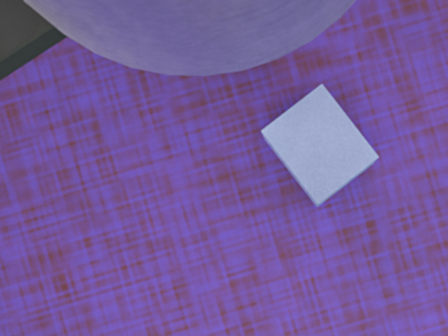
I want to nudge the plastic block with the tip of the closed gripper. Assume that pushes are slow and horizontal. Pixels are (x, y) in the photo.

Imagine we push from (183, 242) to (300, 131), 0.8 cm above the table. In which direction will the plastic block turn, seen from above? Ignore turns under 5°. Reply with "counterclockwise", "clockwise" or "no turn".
clockwise
